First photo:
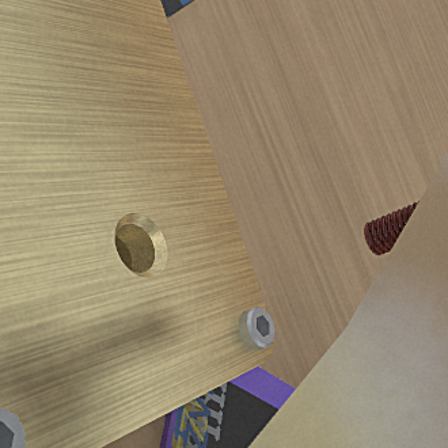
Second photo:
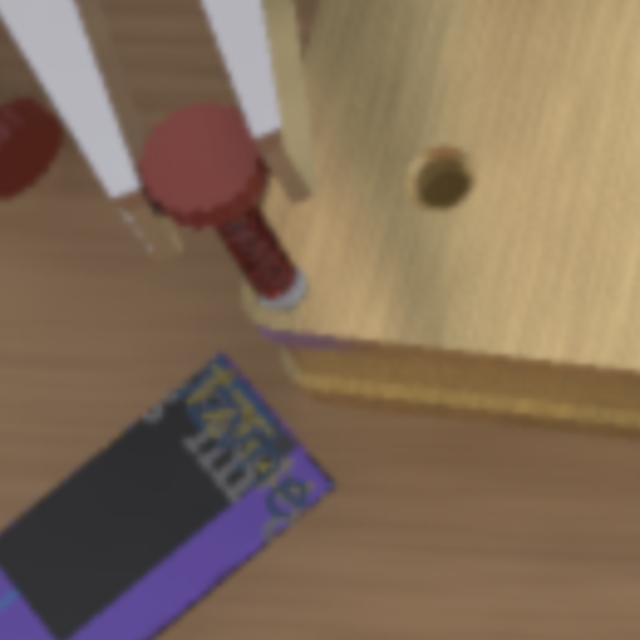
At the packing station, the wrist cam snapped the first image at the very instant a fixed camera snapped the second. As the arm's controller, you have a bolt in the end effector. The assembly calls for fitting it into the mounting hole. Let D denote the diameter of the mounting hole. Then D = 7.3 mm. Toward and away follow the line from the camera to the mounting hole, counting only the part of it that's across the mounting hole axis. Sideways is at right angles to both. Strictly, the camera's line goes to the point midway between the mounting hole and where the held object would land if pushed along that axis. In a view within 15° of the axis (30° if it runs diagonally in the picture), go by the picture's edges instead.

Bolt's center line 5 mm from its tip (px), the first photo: (398, 228)
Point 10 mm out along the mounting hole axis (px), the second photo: (422, 146)
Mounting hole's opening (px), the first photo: (142, 245)
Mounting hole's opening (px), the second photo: (440, 178)
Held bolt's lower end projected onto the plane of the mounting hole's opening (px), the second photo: (318, 345)
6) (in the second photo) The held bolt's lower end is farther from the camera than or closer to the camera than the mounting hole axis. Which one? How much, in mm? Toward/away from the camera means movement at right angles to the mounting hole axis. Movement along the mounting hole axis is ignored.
11.9 mm closer
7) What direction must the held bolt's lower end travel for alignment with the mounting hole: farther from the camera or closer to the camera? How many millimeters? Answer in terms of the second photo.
11.9 mm farther
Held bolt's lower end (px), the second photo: (274, 278)
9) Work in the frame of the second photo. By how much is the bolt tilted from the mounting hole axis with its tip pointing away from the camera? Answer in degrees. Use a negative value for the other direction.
0
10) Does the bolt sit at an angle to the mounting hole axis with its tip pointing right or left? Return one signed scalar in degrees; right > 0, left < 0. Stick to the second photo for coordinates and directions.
-1
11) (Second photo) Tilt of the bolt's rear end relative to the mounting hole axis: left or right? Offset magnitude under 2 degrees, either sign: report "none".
none
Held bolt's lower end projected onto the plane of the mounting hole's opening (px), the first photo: (263, 283)
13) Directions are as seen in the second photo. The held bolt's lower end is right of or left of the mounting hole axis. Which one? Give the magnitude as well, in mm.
24.1 mm left
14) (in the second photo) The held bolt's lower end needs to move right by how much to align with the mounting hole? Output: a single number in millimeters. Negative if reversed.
24.1
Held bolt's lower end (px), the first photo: (372, 239)
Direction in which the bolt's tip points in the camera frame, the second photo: [0.09, 0.51, 0.85]
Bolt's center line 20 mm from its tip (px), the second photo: (232, 209)
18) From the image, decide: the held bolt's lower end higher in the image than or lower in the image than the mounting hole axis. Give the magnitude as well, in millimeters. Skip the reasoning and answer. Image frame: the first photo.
12.8 mm lower
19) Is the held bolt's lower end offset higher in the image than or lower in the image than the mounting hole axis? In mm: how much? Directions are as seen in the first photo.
12.8 mm lower
